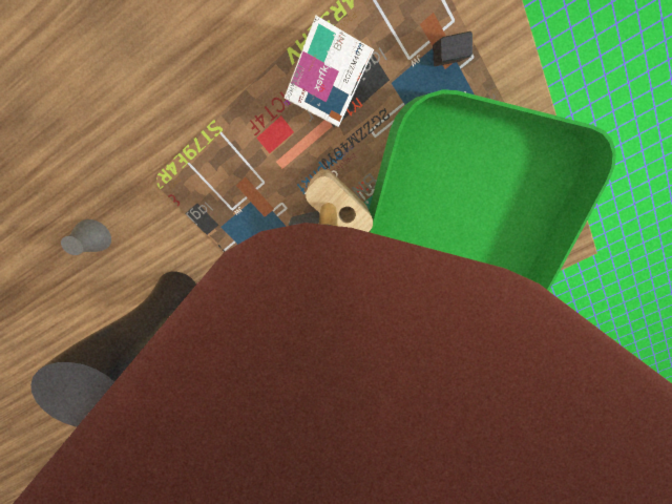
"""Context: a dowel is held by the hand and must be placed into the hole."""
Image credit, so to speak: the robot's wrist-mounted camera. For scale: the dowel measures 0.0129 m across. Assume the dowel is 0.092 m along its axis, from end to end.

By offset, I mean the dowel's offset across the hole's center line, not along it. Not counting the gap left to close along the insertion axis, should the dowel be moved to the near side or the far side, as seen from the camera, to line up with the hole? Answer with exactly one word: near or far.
far
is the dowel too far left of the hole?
yes
